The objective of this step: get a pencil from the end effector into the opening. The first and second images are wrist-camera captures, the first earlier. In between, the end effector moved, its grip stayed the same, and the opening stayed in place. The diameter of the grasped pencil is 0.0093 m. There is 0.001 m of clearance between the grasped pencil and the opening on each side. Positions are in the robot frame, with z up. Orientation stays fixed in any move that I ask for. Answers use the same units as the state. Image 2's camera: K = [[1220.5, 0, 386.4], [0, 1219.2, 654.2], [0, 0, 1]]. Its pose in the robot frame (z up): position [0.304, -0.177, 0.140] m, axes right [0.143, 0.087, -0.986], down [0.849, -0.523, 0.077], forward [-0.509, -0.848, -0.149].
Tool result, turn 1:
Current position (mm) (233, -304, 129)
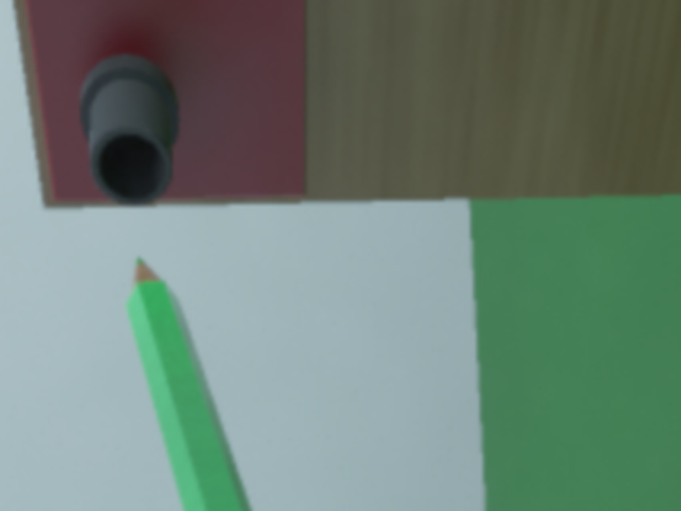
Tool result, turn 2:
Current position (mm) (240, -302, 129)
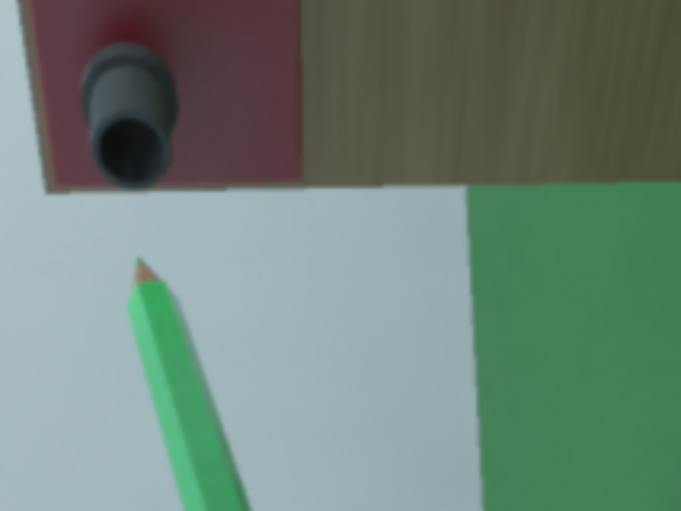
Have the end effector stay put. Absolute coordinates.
(240, -302, 129)
